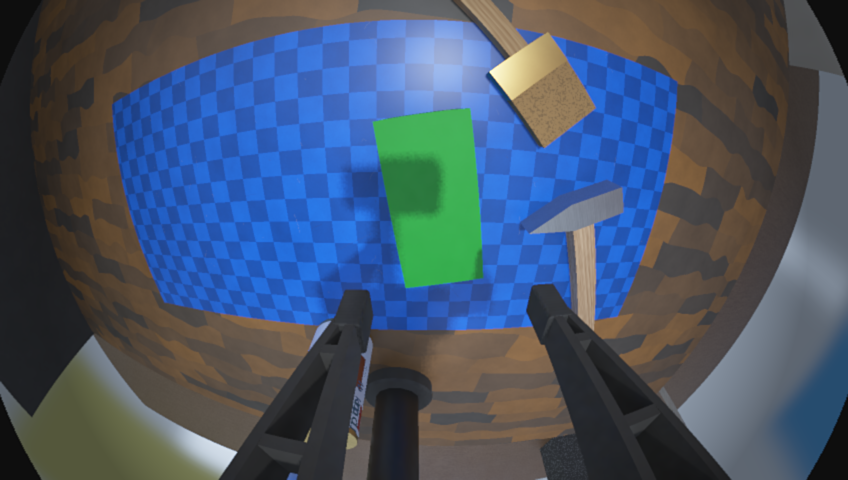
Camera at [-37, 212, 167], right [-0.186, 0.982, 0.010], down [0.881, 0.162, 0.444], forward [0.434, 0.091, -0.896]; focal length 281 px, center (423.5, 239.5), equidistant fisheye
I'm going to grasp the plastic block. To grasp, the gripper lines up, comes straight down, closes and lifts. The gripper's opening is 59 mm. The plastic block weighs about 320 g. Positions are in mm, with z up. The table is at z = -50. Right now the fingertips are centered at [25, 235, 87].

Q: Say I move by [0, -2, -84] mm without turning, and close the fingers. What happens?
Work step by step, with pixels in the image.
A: Open fingertips: [389, 217] and [482, 216]
Their height above the table: 52 mm
Way in: clear.
The fingers overlap it by 8 mm from their tips.
Width at the pads: 55 mm
Once gripped, the pads press on it about 5° from head-on.
Weight: about 320 g
Center of mass: [432, 192], 9 mm horizontally from the middle of where it's gripped
The pads can hold that.
Answer: It's held firmly, and lifts cleanly.

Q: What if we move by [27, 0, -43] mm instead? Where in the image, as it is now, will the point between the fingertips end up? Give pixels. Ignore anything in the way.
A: [432, 291]

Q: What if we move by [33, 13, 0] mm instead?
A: [461, 361]
